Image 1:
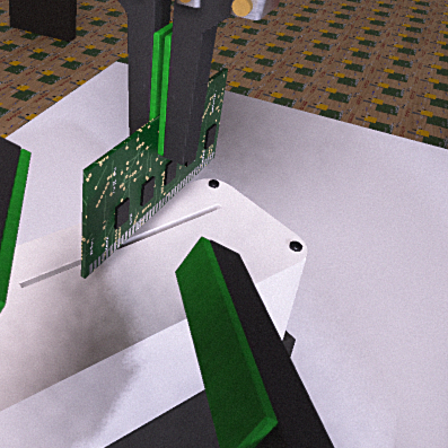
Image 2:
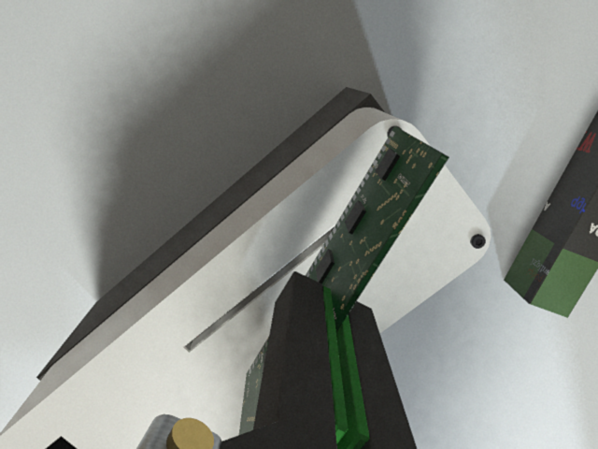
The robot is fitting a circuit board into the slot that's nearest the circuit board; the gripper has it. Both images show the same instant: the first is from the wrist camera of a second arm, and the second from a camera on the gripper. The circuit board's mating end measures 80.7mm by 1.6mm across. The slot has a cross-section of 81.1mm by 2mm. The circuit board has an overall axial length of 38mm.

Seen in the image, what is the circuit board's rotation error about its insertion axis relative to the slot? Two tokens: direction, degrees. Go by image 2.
anticlockwise 21
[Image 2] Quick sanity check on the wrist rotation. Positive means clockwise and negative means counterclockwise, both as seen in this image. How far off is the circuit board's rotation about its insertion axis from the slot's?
-21°
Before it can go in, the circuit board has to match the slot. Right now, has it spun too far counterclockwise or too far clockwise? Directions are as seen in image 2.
counterclockwise
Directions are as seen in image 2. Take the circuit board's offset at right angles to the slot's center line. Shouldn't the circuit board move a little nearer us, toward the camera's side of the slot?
No
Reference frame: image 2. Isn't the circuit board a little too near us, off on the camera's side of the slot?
Yes
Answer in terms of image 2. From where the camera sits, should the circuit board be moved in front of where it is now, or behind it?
behind
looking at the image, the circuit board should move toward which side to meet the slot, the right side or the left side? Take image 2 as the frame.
the left side
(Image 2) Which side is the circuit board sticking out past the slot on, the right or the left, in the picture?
right
